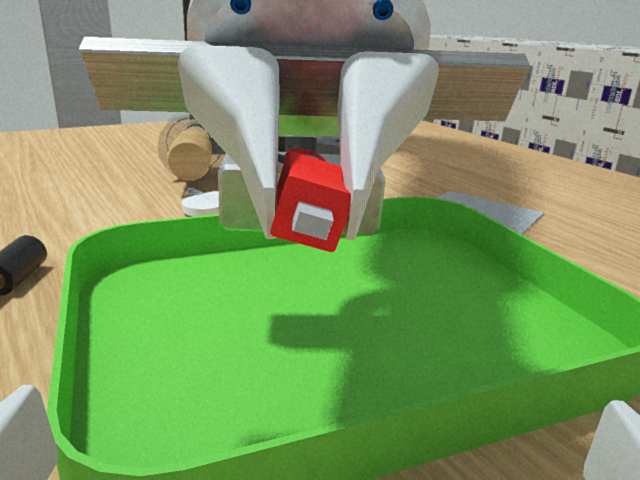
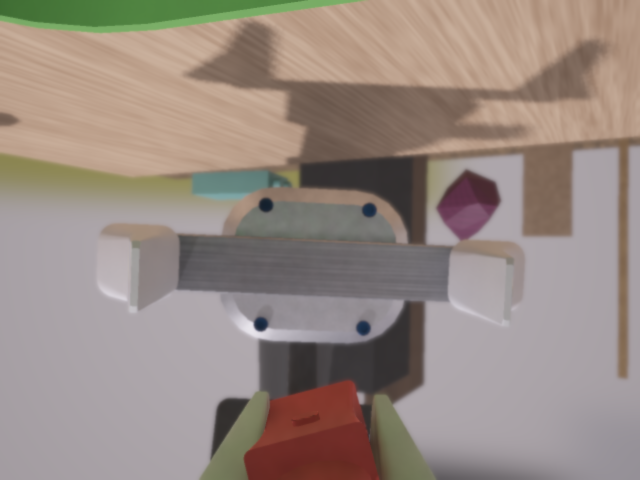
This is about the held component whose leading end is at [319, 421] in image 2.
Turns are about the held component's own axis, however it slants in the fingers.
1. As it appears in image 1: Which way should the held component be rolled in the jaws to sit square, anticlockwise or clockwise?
anticlockwise
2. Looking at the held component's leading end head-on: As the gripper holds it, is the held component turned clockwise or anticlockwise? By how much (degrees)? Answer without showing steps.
clockwise, 16 deg
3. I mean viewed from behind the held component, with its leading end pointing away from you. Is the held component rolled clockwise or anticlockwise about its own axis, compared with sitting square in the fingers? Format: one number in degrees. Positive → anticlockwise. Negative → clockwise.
+16
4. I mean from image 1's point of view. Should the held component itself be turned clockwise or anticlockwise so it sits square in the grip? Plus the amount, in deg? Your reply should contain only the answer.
anticlockwise, 16 deg
